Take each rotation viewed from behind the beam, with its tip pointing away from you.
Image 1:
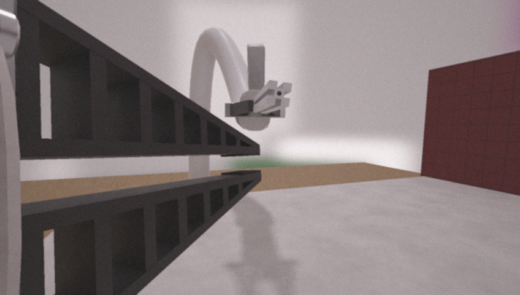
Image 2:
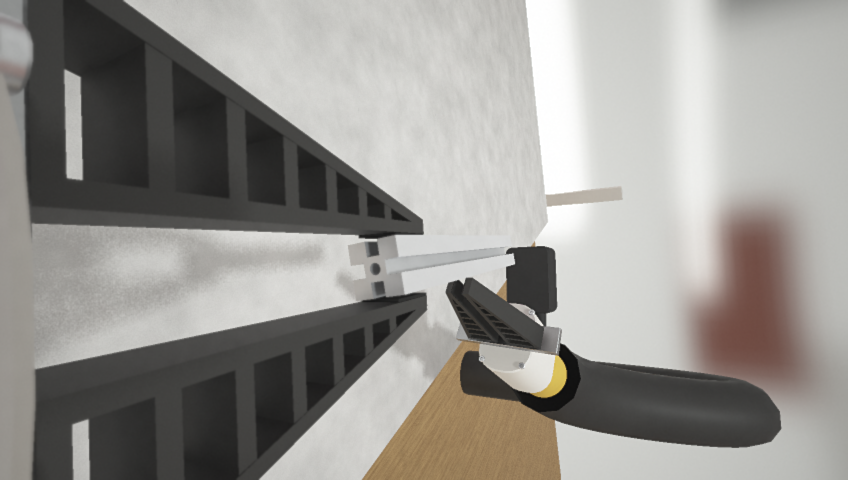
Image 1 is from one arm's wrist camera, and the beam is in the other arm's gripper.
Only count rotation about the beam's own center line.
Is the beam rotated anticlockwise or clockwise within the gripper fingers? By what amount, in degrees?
Anticlockwise, 7 deg
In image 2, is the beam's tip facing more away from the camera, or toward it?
Away
